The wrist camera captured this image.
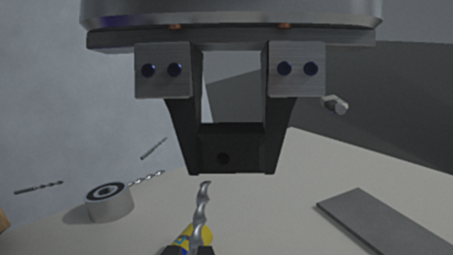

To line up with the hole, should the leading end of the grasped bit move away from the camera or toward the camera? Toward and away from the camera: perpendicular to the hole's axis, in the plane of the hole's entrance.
Toward
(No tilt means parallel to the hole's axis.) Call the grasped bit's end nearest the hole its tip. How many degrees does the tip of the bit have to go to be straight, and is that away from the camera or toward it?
10°, away from the camera
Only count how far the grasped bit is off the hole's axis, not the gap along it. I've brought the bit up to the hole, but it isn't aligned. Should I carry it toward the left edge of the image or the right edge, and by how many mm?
The right edge, 4 mm
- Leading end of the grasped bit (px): (205,183)
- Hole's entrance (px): (222,158)
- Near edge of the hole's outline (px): (223,152)
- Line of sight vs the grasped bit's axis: 33°
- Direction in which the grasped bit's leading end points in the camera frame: [-0.05, -0.45, 0.89]
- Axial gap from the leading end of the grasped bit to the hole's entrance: 4 mm
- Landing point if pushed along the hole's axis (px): (206,178)
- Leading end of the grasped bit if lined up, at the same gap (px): (222,163)
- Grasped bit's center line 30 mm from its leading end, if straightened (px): (197,226)
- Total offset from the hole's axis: 9 mm
